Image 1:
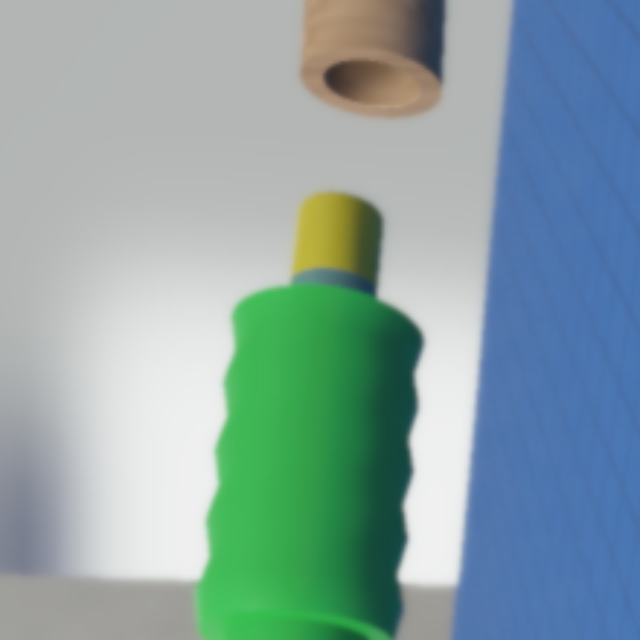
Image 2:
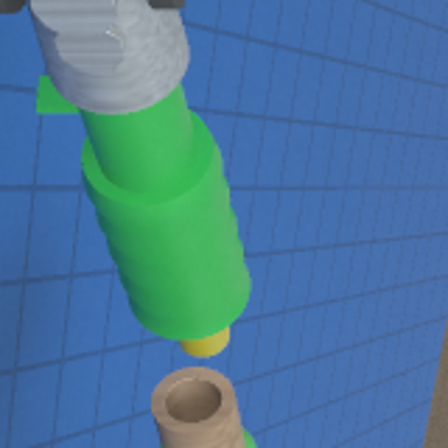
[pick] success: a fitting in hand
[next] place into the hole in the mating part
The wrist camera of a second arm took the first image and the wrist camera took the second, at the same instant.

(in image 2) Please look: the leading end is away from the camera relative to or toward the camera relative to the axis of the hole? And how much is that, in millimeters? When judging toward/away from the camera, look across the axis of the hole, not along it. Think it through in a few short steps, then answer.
Image 2: leading end at [203, 335], hole at [193, 399]
Image 1: leading end at [341, 214], hole at [372, 84]
Let g be the gap along the axis, d the offset away from image 2's camera, and s the offset to the right in image 2
s ≈ 3.2 mm
In image 2 it looks 7.6 mm out along the axis: 0.63 g + 0.78 d - 0.01 s = 7.6
In image 1 it looks 10.3 mm out along the axis: 0.88 g + 0.4 d + 0.25 s = 10.3
Solving: g = 10.0 mm, d = 1.7 mm
Answer: 1.7 mm away

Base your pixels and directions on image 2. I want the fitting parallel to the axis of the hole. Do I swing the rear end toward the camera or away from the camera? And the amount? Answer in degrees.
8° away

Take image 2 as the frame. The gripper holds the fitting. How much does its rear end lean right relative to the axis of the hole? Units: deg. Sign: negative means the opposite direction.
-3

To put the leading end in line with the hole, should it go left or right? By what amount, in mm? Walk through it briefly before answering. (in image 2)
Leading end at [203, 335], hole at [193, 399]
Gap along the axis ≈ 9.9 mm
Pushed straight in, it lands at [214, 384]
Its miss has a component of 24.3 px right
Scale that way ≈ 7.66 px/mm
Offset = 24.3 / 7.66 = 3.2 mm
Answer: 3.2 mm left
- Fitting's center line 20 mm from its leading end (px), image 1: [318, 439]
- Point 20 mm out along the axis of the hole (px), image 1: [358, 321]
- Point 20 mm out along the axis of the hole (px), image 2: [168, 296]
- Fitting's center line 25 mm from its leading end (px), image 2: [167, 215]
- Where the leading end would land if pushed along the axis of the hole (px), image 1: [348, 100]
